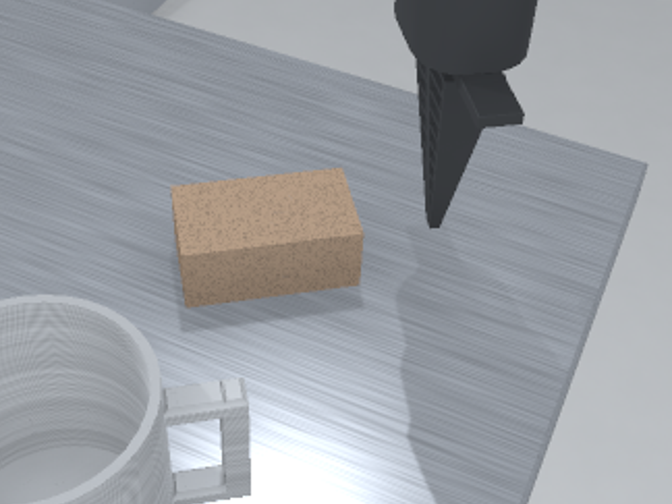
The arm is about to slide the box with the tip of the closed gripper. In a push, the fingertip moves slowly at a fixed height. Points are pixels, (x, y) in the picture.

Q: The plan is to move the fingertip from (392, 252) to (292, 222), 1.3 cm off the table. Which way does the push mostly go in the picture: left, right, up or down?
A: left

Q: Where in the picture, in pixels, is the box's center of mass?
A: (265, 236)

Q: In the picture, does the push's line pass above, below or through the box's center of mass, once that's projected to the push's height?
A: Above it

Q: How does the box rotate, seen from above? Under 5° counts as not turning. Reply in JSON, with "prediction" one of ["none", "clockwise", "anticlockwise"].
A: {"prediction": "anticlockwise"}
